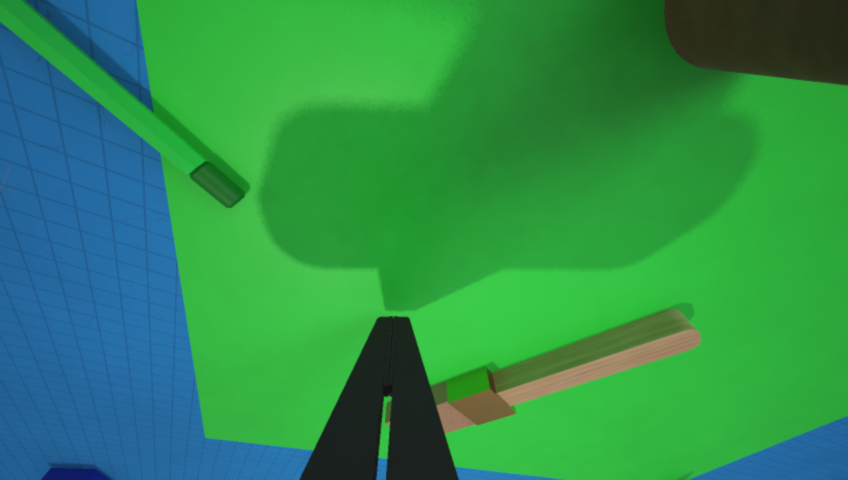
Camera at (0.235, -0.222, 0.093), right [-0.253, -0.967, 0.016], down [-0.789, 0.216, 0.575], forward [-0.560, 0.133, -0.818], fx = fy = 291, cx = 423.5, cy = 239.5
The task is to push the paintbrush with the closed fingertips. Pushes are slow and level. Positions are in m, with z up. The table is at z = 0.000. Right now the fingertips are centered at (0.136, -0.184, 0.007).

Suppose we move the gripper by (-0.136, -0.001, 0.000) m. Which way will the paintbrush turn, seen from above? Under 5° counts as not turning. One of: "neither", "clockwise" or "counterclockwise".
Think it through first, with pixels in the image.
The push goes from (394, 321) to (454, 442).
In the image, it goes mostly down.
The center of mass is at (504, 388).
The push's line passes left of the center of mass.
Pushing down, left of the center of mass, turns it counterclockwise.
Answer: counterclockwise
